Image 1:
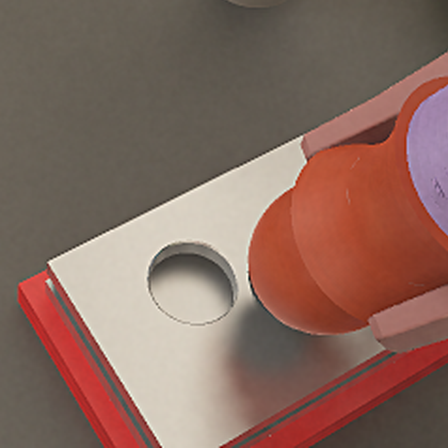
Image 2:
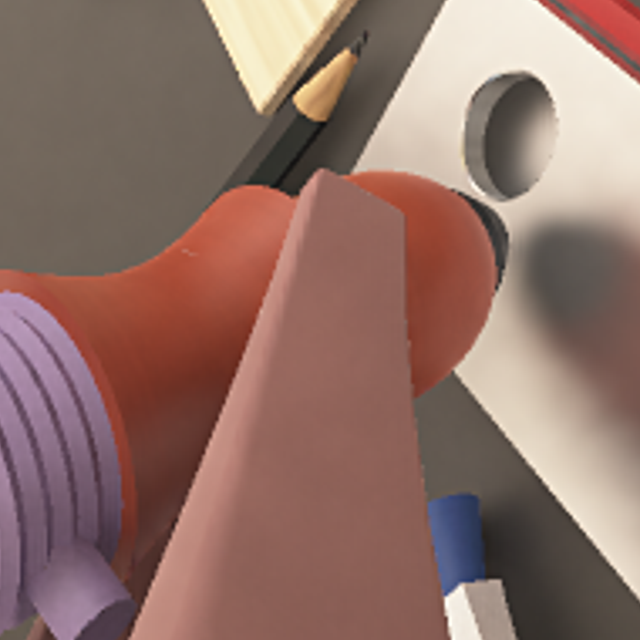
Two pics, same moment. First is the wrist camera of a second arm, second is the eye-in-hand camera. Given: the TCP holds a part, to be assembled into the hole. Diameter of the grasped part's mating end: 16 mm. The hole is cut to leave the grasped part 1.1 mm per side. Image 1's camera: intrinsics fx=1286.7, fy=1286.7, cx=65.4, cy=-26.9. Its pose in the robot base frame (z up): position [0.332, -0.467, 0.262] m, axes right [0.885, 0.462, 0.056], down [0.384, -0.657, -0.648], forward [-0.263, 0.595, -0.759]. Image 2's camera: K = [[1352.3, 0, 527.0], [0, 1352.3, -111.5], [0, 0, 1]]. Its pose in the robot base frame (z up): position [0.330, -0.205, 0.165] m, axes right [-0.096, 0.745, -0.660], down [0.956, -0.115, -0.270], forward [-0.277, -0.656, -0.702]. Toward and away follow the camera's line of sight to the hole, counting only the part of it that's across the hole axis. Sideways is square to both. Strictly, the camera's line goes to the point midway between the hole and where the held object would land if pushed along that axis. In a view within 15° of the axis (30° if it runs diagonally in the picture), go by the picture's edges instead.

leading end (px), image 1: [270, 287]
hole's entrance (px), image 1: [193, 281]
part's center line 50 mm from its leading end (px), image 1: [421, 206]
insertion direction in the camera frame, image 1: [-0.06, 0.65, 0.76]
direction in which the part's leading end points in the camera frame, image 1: [-0.39, 0.47, 0.80]
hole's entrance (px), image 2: [506, 134]
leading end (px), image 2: [483, 236]
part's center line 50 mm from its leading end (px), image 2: [175, 375]
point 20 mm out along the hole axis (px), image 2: [406, 112]
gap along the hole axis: 6.2 mm
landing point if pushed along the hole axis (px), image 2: [513, 240]
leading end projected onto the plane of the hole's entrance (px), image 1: [265, 301]
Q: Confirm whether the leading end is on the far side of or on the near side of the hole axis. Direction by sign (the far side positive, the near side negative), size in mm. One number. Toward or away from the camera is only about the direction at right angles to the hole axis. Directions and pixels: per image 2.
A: -4.6
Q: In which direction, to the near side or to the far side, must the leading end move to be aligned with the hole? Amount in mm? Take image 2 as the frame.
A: far side, 4.6 mm
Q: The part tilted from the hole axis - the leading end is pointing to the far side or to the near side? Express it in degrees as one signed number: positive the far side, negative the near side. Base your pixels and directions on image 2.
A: 3
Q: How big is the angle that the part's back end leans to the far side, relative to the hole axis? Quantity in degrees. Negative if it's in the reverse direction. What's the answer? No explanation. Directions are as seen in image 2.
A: -3
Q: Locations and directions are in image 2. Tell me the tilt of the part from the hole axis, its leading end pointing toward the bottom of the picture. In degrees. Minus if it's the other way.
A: -22
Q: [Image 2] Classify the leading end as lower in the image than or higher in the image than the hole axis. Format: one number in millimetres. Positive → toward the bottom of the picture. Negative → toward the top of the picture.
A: 14.4
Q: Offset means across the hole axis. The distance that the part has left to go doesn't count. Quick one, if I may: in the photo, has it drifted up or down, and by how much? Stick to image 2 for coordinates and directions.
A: Down, 14.4 mm
